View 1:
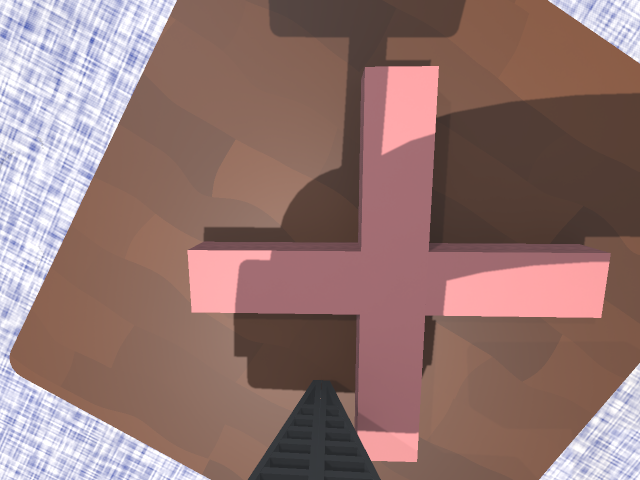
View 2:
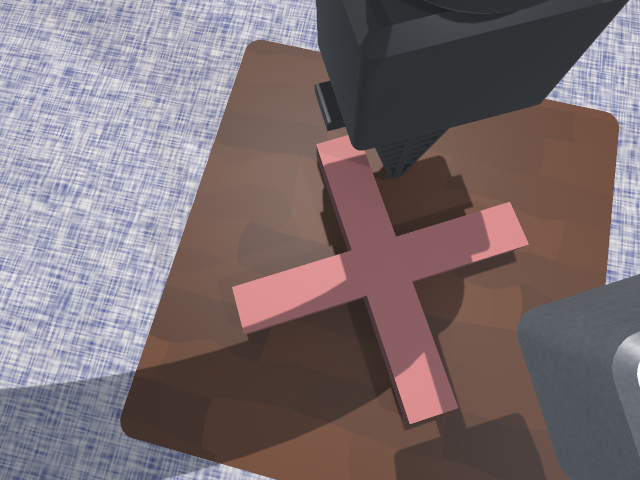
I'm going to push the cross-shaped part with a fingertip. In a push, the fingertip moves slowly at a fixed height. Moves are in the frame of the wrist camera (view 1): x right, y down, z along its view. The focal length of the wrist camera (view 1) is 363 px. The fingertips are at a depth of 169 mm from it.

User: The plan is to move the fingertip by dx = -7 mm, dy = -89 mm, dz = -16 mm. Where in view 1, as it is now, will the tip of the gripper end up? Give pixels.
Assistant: [305, 197]

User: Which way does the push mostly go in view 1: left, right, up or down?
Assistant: up

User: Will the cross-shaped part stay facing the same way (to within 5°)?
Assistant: No.

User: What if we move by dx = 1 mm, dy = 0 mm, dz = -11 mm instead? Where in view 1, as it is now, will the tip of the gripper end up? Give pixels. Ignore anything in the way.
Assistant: [323, 402]

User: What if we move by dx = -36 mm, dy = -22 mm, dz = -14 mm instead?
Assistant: [237, 354]

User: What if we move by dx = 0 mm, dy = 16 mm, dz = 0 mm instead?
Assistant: [321, 425]
